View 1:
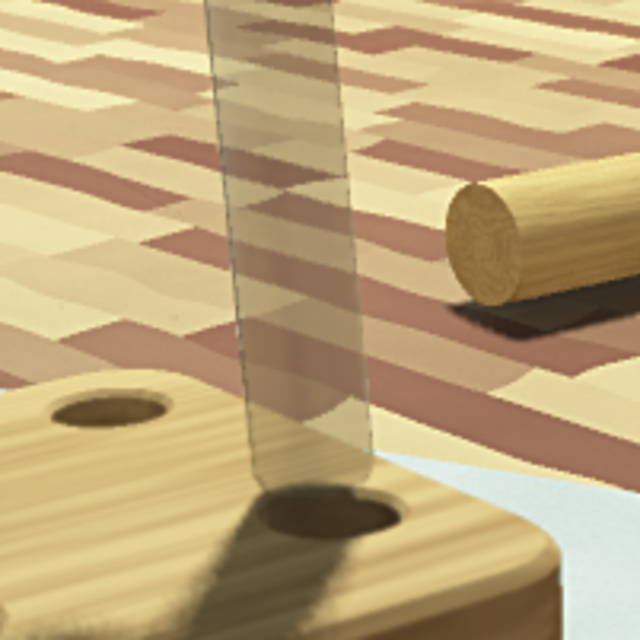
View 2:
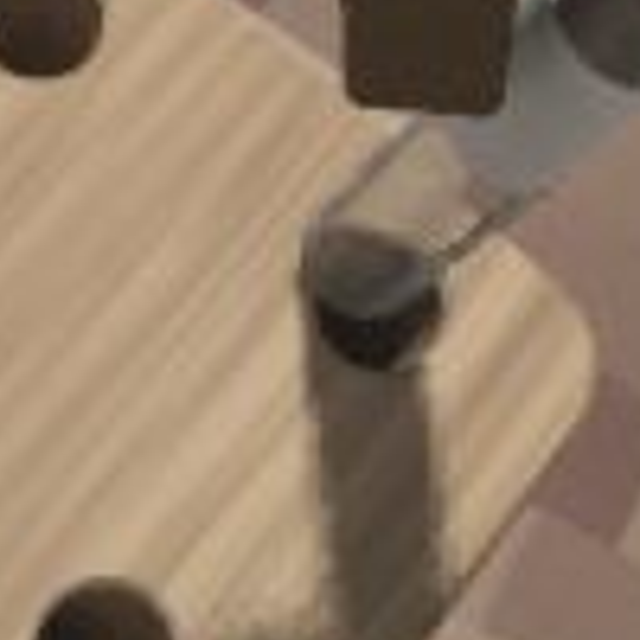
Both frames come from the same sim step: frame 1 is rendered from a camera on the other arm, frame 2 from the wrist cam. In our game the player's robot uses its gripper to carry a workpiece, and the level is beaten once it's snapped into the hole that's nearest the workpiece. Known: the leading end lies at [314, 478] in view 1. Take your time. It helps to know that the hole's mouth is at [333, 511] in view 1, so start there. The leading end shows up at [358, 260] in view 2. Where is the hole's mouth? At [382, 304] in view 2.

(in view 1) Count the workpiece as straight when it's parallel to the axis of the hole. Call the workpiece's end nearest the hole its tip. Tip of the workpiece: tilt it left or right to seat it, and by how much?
Left by 3°
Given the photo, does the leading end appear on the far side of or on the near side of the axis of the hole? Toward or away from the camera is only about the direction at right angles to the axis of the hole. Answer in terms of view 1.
far side
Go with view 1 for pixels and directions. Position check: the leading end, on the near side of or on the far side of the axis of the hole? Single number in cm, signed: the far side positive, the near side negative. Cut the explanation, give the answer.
0.3
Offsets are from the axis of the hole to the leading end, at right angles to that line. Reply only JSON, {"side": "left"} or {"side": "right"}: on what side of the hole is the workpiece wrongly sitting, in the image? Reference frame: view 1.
{"side": "left"}
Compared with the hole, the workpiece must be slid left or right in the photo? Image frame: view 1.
Right
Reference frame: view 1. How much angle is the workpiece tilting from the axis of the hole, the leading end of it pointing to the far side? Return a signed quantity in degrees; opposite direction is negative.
0
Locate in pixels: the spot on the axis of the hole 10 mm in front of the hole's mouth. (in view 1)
[328, 380]
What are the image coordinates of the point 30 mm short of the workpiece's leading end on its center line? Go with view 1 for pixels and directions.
[275, 82]
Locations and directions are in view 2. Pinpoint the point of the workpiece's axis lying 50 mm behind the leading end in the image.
[597, 40]
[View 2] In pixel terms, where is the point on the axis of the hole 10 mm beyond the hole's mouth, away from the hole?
[426, 271]
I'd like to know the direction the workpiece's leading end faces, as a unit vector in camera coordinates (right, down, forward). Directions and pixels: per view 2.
[-0.23, 0.20, 0.95]
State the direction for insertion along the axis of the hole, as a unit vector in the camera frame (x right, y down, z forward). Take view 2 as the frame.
[-0.28, 0.22, 0.93]
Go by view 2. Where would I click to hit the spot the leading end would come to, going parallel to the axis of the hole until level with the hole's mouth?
[352, 265]
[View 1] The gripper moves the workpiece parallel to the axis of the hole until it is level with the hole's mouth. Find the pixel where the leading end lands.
[315, 496]
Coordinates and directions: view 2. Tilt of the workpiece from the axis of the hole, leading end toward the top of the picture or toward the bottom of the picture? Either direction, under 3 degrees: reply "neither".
neither
